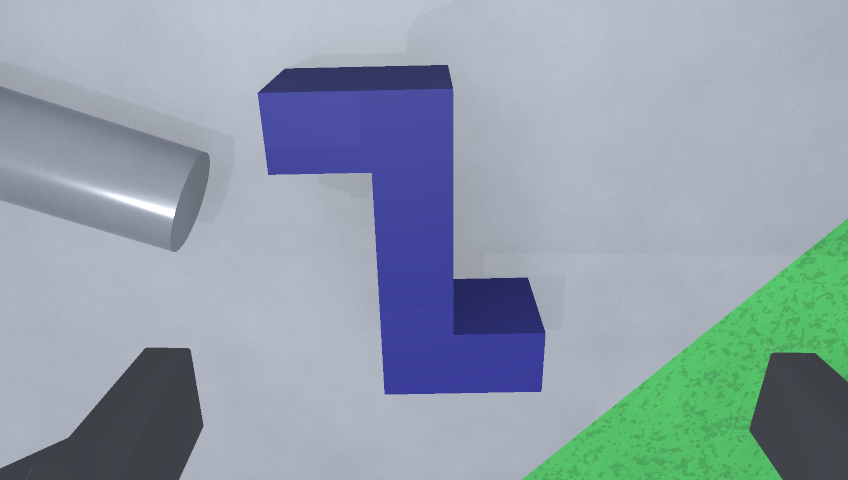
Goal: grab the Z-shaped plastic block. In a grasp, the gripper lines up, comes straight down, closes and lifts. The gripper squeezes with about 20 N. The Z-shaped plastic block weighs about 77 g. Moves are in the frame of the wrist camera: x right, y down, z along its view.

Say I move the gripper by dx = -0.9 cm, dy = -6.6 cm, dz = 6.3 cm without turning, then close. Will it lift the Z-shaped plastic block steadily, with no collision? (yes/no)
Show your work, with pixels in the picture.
Open fingertips: (247, 77) and (597, 81)
Their height above the table: 1.0 cm
Way in: clear.
The fingers overlap it by 2.2 cm from their tips.
Width at the pads: 4.5 cm
Once gripped, the pads press on it head-on.
Weight: about 77 g
Center of mass: (415, 233), 4.2 cm horizontally from the middle of where it's gripped
The pads can hold that.
Answer: yes

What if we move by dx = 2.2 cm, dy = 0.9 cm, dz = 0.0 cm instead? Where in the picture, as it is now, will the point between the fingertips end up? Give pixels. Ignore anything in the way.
(615, 443)

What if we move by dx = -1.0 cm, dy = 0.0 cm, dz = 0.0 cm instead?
(414, 391)

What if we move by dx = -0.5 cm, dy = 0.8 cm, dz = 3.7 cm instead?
(441, 388)

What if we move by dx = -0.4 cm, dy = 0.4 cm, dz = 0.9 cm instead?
(450, 401)

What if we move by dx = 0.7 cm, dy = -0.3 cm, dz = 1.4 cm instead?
(509, 358)

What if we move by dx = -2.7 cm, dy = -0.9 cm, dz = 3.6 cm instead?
(342, 313)

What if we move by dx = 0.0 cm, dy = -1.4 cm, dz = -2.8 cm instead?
(499, 331)

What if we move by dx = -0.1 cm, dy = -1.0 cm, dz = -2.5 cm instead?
(486, 359)
